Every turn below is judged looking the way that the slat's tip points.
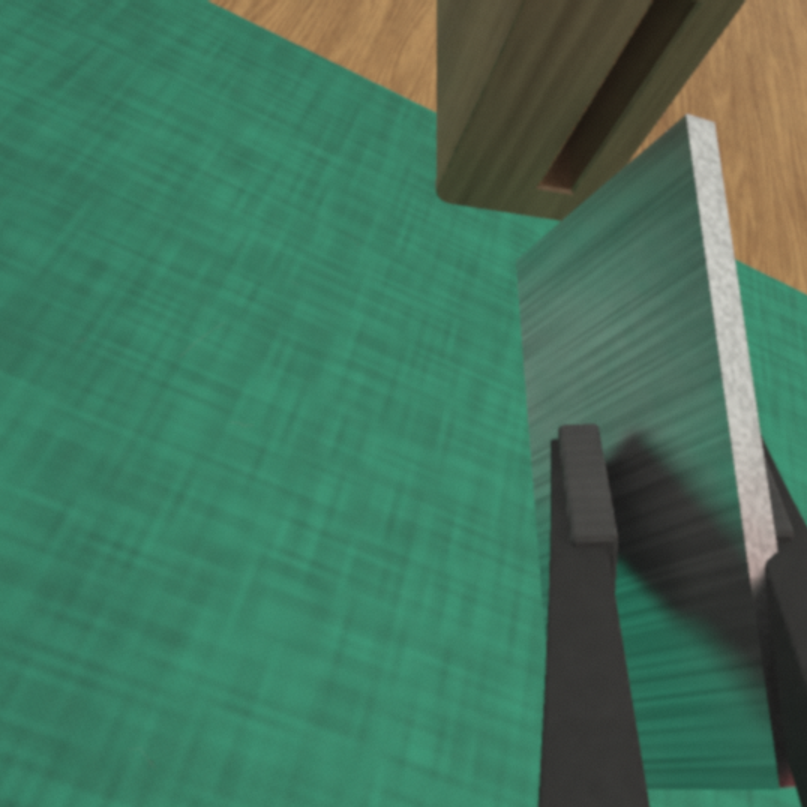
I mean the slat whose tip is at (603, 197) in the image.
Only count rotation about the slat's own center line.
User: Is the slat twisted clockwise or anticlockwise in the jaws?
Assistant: Clockwise

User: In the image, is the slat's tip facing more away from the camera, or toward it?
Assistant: Away
